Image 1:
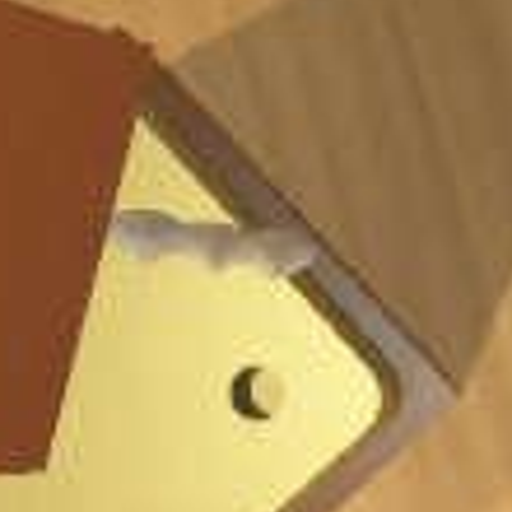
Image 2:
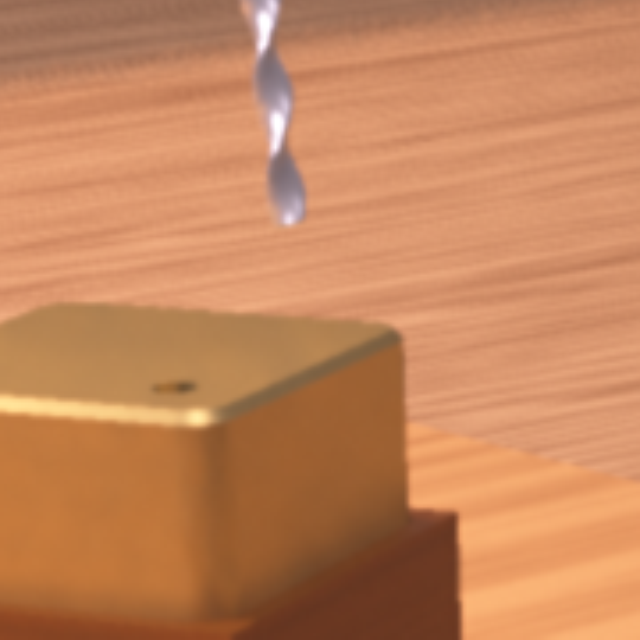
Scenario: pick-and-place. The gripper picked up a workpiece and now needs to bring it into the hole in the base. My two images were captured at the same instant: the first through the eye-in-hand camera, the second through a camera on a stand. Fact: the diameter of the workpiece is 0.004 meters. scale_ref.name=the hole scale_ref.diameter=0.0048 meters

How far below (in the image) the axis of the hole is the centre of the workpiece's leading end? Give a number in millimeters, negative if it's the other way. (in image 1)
-11
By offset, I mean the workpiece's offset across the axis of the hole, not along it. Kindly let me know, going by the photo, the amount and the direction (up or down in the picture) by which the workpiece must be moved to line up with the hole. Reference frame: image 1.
Down, 11 mm
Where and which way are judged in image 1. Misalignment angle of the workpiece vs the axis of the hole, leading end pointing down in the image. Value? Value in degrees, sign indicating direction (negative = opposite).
1.1
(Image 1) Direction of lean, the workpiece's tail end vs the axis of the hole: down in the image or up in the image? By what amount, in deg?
1.1° up
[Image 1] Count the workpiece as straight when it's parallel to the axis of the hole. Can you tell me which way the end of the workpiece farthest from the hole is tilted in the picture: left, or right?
Left
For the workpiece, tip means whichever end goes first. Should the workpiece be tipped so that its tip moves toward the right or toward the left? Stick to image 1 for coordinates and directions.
Its tip should move toward the left.
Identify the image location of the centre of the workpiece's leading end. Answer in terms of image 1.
(294, 259)
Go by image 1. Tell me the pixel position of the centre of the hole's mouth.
(257, 392)
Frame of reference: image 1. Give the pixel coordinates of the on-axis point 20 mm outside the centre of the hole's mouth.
(228, 398)
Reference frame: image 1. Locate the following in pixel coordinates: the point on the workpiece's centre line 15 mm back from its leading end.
(205, 247)
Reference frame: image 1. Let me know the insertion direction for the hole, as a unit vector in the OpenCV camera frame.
[0.12, 0.01, 0.99]
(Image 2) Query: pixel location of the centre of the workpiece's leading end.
(289, 224)
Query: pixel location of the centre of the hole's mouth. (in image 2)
(176, 387)
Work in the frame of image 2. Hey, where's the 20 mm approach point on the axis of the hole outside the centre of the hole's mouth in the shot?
(169, 186)
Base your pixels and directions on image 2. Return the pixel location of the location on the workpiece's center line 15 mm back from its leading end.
(270, 74)
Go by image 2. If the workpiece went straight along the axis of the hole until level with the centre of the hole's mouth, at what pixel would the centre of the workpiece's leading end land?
(295, 384)
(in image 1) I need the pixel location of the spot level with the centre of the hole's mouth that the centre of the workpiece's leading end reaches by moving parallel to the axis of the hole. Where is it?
(310, 267)
